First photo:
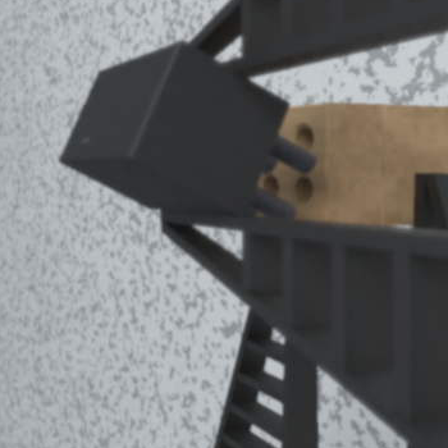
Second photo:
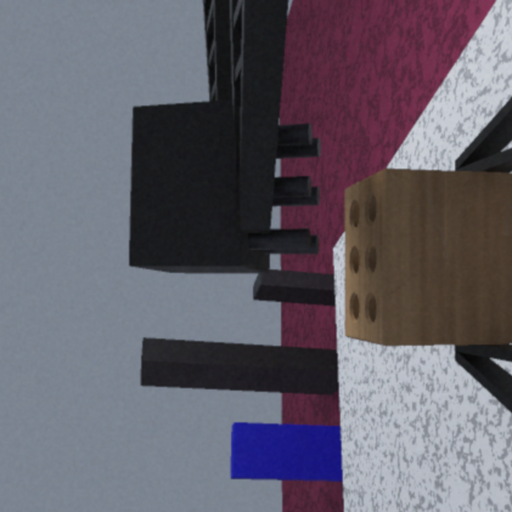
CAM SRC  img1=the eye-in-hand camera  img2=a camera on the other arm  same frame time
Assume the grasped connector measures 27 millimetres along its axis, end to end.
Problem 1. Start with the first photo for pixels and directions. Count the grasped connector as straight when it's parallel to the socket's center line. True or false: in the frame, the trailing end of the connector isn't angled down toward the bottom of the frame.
True
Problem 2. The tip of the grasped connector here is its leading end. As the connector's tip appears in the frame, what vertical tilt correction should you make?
Tip tilted up
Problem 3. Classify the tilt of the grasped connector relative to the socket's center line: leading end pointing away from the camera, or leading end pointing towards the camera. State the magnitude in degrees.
Away, 1°
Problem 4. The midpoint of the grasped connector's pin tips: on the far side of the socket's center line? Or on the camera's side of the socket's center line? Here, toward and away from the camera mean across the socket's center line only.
Camera's side
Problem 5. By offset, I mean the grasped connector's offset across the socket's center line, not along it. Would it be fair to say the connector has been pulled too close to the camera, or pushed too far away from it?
pulled
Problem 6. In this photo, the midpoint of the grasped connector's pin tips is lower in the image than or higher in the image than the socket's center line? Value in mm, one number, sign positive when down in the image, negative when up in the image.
+4.1
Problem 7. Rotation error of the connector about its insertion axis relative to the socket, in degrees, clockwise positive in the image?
-2
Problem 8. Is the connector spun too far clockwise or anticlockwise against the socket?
anticlockwise
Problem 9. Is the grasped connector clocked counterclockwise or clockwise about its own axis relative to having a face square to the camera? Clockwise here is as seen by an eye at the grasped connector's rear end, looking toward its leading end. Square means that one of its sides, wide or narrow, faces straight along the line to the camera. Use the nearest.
Counterclockwise
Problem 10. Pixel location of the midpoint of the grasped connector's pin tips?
(260, 188)
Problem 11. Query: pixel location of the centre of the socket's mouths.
(268, 163)
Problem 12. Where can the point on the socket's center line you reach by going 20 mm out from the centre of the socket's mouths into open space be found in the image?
(162, 162)
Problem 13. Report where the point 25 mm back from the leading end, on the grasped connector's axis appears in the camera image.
(126, 115)
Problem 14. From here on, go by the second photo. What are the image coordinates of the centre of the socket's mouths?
(362, 260)
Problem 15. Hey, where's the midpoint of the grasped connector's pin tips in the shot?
(314, 191)
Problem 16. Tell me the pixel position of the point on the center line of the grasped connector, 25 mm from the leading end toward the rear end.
(166, 195)
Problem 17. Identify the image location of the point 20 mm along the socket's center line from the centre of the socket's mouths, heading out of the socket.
(243, 259)
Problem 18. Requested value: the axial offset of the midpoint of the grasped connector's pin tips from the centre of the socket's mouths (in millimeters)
9.3 mm
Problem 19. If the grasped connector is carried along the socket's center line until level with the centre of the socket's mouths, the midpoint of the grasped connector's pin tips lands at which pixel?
(370, 192)
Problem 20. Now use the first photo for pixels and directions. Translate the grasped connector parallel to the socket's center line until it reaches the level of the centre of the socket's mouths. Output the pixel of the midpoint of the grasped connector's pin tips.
(312, 188)
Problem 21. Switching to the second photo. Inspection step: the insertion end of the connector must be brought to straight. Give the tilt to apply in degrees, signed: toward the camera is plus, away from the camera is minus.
-25°
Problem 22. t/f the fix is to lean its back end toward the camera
true
